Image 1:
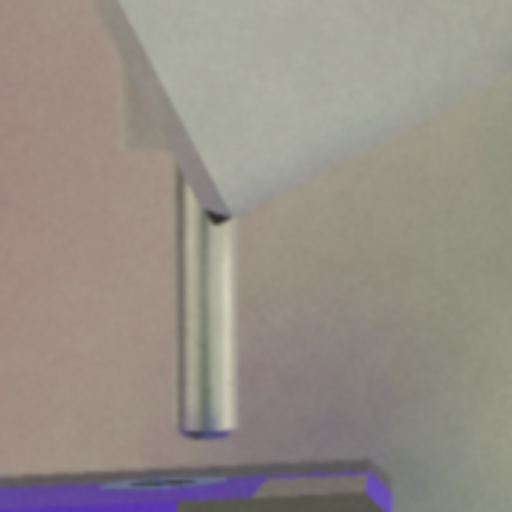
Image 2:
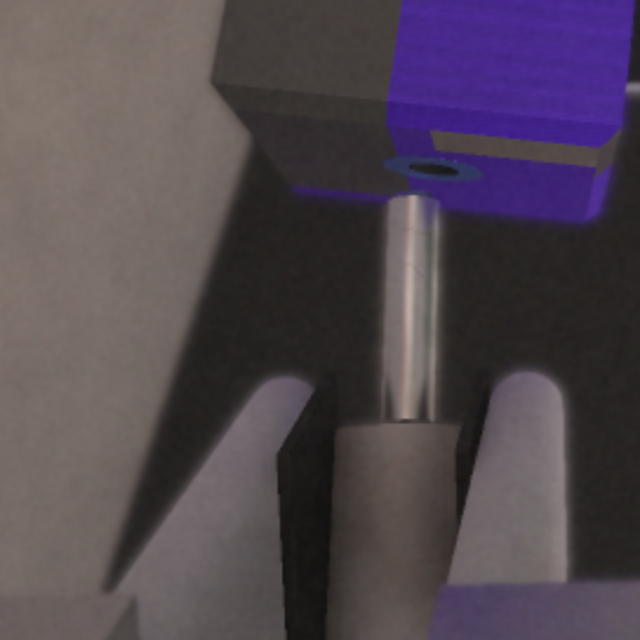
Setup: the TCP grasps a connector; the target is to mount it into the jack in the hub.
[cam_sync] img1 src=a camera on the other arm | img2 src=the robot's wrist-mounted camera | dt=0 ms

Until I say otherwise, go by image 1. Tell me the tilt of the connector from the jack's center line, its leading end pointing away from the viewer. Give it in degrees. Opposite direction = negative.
7

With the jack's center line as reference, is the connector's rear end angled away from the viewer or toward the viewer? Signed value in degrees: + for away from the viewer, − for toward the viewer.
-7

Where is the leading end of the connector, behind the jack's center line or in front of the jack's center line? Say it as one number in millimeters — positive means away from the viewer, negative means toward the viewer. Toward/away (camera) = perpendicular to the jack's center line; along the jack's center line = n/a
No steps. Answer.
0.6

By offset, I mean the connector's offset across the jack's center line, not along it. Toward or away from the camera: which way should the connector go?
Toward the camera
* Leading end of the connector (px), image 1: (205, 435)
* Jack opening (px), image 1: (162, 483)
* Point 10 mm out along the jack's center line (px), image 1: (155, 325)
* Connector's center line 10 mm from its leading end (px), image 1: (205, 278)
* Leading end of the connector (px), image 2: (414, 194)
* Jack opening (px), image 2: (433, 168)
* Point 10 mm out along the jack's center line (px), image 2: (416, 291)
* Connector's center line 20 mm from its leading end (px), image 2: (406, 458)
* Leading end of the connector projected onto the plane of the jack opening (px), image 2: (418, 159)
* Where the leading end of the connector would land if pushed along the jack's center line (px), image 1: (208, 480)
